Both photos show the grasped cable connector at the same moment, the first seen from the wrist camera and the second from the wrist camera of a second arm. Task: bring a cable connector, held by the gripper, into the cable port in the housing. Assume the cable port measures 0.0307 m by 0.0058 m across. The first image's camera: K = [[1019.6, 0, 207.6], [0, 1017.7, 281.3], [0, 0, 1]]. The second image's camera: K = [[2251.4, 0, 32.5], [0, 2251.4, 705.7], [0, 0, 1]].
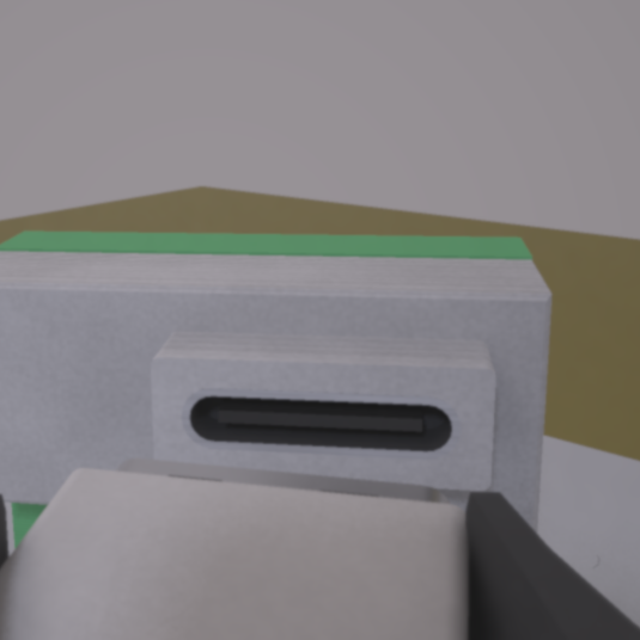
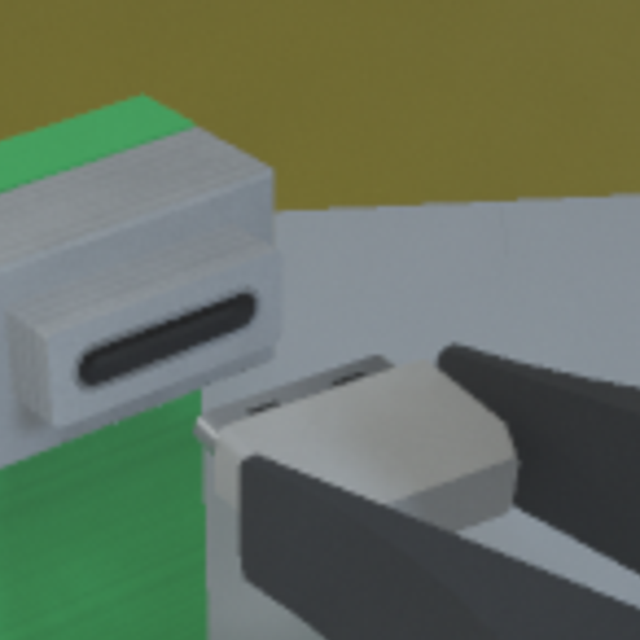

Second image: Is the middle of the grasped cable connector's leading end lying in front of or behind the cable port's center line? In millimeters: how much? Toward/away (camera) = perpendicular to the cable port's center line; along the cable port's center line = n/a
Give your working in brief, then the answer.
The second image: leading end at (291, 397), cable port at (168, 338)
The first image: leading end at (276, 495), cable port at (318, 423)
Let g be the gap along the axis, d the offset away from the second image's camera, and s the offset downward in the second image
s ≈ -2.6 mm
In the second image it looks 17.5 mm out along the axis: 0.69 g + 0.72 d = 17.5
In the first image it looks -2.3 mm across the axis (right is positive): 0.82 d - 0.57 s = -2.3
Solving: g = 30.2 mm, d = -4.6 mm
So: 4.6 mm in front
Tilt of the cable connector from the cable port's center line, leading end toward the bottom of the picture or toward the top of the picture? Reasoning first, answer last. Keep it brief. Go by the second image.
Leading end at (291, 397)
20 mm back along its center line: (379, 476)
If it were straight, that would be at (389, 462)
The difference has a component of 17.4 px toward the bottom of the picture
At about 8.16 px/mm, that's 17.4 / 8.16 = 2.1 mm
Its tail end leans asin(2.1 / 20) = 6° that way, so its leading end points toward the top of the picture
So: up
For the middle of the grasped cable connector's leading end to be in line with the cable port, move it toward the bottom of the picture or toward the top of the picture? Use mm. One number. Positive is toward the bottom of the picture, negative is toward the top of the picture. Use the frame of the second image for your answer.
2.6
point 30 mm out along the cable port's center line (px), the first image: (294, 547)
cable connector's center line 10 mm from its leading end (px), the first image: (254, 559)
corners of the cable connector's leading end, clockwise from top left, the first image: (117, 454), (449, 486), (446, 538), (120, 504)
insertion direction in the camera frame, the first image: [0.17, -0.24, 0.96]
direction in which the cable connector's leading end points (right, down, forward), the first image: [0.24, -0.31, 0.92]
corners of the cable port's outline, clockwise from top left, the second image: (78, 354), (254, 287), (254, 323), (81, 390)
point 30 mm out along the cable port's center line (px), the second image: (298, 426)
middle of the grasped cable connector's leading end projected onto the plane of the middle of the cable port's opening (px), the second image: (158, 309)
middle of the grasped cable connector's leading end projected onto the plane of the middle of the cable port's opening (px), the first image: (305, 381)
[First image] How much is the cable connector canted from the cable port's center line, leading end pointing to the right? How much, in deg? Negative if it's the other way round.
3
